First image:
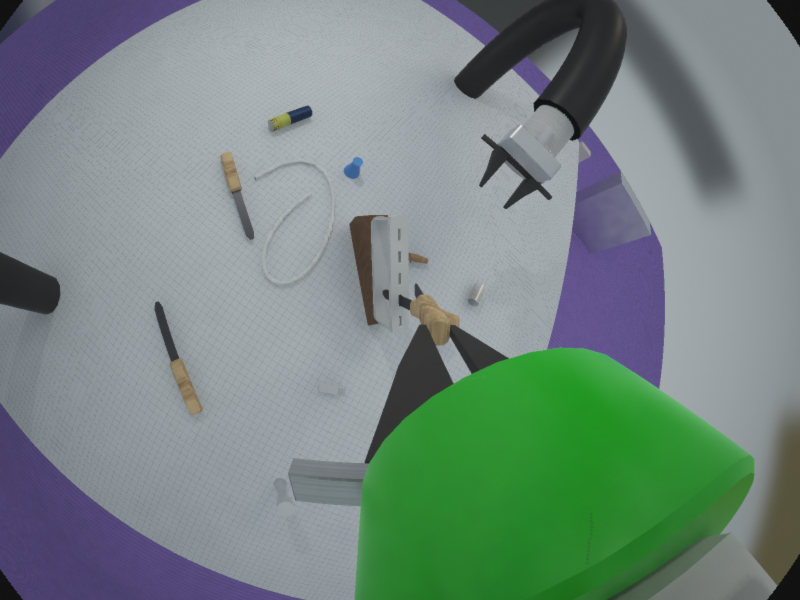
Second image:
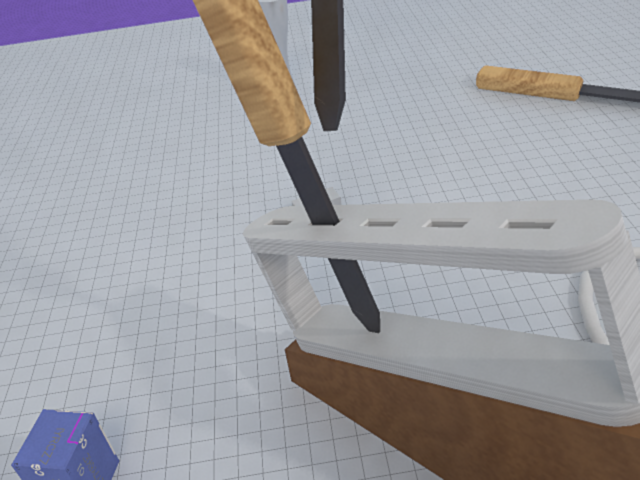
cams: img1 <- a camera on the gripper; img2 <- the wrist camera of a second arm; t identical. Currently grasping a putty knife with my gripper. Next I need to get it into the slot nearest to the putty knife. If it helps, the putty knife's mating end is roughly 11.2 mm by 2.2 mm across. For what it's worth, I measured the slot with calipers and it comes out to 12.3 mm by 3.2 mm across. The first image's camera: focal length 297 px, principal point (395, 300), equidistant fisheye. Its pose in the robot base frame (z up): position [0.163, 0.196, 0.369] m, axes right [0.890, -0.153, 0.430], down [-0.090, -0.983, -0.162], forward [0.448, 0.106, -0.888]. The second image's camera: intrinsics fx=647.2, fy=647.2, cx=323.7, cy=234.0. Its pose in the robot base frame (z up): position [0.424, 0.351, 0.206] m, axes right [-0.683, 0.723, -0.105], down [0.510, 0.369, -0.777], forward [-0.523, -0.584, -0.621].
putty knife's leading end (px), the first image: (415, 287)
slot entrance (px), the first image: (400, 279)
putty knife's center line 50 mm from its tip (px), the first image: (420, 298)
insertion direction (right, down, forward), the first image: [-0.47, -0.22, 0.85]
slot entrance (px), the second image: (379, 222)
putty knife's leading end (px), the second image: (330, 131)
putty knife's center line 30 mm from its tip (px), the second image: (327, 19)
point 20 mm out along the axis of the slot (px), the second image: (354, 161)
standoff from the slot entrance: 29.8 mm
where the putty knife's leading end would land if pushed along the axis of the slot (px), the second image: (369, 223)
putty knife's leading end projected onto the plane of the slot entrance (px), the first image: (400, 282)
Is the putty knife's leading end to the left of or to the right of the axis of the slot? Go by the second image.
left
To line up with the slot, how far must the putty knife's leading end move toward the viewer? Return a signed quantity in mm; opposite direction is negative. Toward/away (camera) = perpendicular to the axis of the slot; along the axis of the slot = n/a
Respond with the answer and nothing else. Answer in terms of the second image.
2.7
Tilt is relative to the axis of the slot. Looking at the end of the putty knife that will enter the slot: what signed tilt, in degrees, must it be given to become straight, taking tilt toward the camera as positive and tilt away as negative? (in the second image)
-16°
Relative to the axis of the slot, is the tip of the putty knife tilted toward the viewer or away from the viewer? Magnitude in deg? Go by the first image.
away, 26 degrees
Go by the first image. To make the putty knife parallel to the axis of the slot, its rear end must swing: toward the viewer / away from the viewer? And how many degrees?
away, 26 degrees
